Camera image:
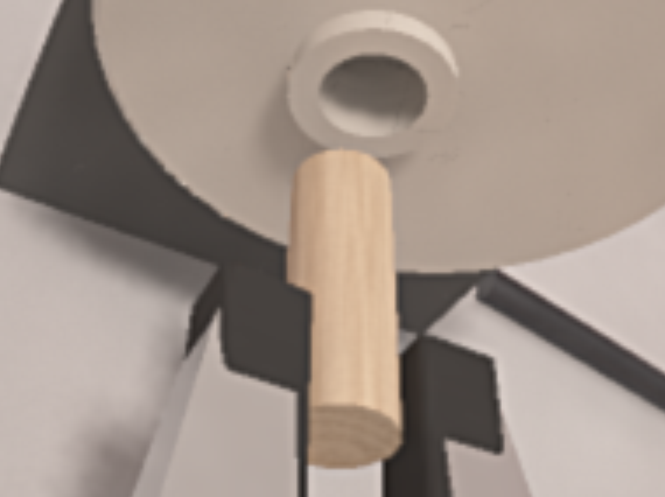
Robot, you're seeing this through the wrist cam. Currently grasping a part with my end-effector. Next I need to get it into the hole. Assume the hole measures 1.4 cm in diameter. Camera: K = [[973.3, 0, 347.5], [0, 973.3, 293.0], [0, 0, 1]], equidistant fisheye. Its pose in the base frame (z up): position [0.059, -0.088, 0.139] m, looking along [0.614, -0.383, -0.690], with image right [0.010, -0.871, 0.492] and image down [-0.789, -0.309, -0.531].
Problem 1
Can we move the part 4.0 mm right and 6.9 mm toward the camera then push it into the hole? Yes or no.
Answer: No. Tilt the part's rear end 3° away from the camera, pivoting on its leading end. Then make that move, and guide it straight in.
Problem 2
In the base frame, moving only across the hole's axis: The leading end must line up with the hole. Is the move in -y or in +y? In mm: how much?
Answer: -y, 0.1 mm
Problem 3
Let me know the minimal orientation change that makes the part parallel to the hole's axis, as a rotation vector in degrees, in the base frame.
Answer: [0, -3, 1]
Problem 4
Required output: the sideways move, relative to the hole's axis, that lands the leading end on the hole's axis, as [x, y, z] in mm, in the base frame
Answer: [0.0, -0.1, 8.0]
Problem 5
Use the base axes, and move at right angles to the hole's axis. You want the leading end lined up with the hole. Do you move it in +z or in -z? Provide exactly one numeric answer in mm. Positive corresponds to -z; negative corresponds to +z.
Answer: -8.0
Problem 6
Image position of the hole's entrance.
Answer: [373, 96]
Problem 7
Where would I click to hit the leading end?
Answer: [341, 187]
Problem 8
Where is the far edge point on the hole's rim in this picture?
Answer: [372, 136]
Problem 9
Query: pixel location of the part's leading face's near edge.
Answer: [340, 149]
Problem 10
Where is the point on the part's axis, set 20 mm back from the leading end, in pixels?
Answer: [340, 309]
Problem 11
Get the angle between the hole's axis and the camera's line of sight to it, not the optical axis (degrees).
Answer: 41°
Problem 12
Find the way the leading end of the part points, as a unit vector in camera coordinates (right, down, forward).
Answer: [0.00, -0.76, 0.65]
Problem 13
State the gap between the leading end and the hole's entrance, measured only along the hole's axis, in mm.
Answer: 9.5 mm
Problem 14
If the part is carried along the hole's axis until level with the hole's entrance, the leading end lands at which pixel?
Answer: [342, 135]
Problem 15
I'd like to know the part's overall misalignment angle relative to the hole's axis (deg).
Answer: 3°
